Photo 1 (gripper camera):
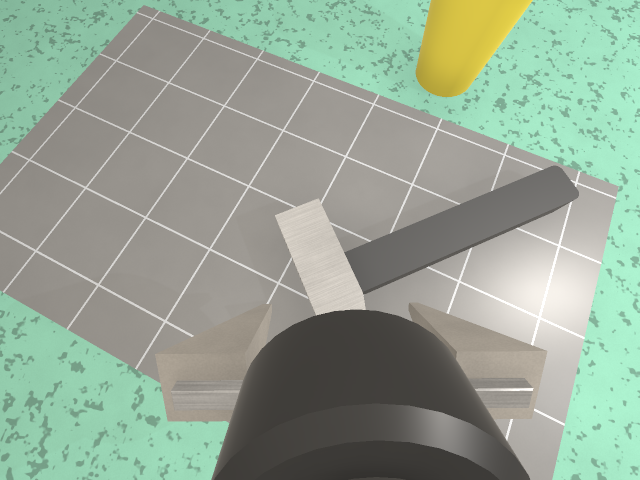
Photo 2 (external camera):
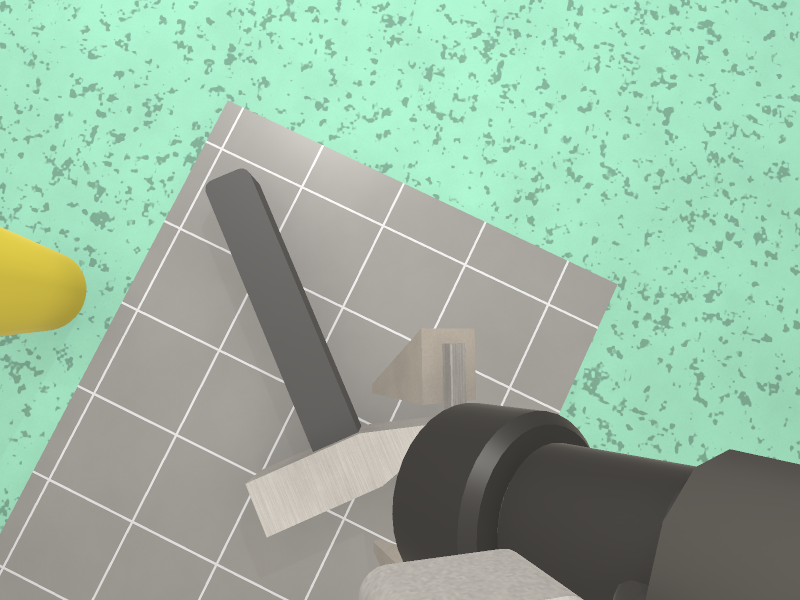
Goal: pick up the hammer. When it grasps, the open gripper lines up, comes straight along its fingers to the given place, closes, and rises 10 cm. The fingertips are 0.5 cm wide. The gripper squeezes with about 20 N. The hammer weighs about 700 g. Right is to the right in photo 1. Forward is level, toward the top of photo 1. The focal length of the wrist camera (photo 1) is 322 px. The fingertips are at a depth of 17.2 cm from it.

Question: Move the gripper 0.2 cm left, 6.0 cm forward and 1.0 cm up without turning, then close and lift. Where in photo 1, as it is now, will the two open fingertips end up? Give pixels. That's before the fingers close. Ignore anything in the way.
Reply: [270, 196] and [400, 195]

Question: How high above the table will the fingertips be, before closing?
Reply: 5.2 cm

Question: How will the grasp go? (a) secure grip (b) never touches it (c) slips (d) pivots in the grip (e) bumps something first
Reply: b

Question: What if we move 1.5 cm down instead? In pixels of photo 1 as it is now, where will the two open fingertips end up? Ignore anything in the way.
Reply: [275, 309] and [402, 308]

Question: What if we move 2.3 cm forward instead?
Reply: [273, 265] and [405, 264]

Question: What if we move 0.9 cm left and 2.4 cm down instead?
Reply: [263, 311] and [384, 310]

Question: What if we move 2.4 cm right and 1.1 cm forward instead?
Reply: [316, 286] and [450, 285]

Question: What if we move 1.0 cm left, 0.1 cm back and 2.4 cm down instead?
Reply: [260, 312] and [381, 311]

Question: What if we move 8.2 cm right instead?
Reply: [426, 307] and [563, 305]

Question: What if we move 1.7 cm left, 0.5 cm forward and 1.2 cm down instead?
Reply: [245, 300] and [372, 299]

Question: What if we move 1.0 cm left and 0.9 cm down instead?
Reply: [257, 308] and [387, 307]
